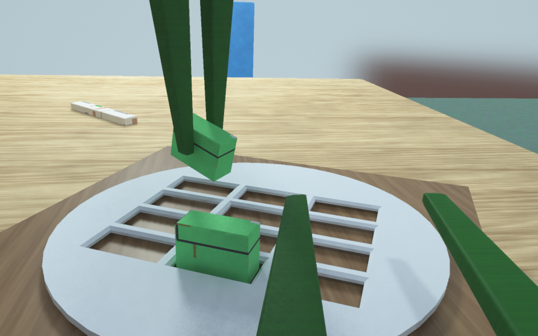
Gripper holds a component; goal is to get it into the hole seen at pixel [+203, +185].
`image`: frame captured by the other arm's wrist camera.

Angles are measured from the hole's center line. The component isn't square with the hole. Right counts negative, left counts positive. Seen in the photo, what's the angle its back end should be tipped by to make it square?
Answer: 7.8°
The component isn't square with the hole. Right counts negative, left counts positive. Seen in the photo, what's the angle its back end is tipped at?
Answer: -7.8°
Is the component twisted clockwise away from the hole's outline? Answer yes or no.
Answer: Yes
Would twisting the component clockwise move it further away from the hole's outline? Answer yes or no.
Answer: Yes
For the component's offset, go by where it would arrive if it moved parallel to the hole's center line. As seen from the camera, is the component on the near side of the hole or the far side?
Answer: near
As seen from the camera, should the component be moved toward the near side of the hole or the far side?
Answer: far
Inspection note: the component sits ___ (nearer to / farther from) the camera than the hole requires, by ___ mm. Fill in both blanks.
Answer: Nearer to, 15.7 mm
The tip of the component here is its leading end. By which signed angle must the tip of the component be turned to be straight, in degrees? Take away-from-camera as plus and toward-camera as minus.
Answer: -14.8°
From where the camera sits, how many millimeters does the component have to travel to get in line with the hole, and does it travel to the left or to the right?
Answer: 1.5 mm, to the right
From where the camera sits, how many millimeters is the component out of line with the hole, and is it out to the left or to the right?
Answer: 1.5 mm, to the left
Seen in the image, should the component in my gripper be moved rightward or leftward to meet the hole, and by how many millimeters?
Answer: Rightward, 1.5 mm
